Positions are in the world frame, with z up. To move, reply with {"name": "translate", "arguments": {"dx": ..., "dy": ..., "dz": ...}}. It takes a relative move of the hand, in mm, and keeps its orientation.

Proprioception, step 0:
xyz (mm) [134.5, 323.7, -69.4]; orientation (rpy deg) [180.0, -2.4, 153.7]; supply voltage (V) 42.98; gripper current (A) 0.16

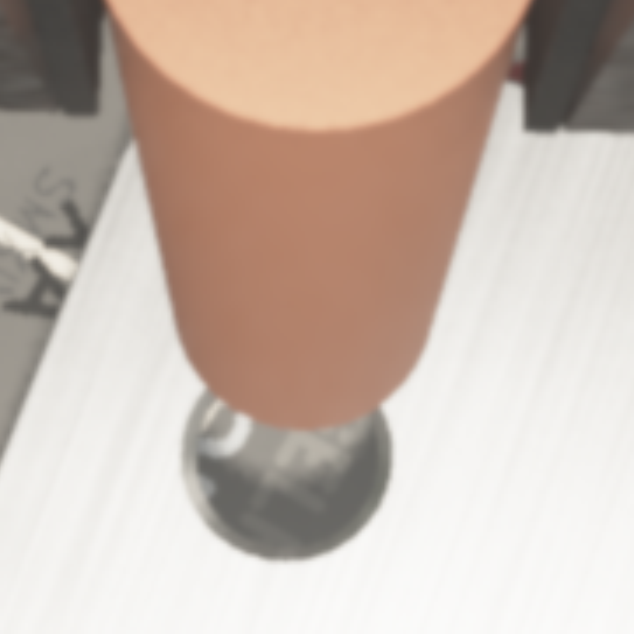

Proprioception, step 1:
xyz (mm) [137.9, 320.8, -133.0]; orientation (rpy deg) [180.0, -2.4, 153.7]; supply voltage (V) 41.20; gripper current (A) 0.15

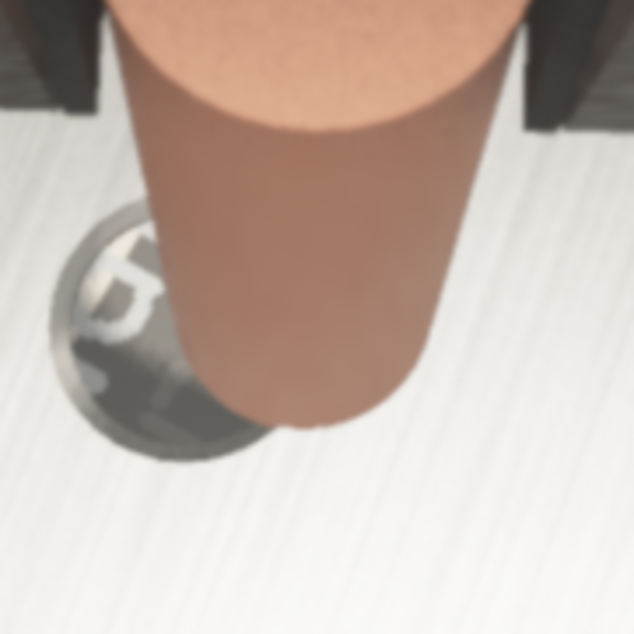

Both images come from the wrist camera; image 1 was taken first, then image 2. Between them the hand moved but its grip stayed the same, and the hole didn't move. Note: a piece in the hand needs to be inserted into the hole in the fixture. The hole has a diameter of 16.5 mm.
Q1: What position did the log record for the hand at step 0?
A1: [134.5, 323.7, -69.4]
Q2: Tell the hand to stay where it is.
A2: {"name": "translate", "arguments": {"dx": 0.0, "dy": 0.0, "dz": 0.0}}
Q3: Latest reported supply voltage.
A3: 41.20 V
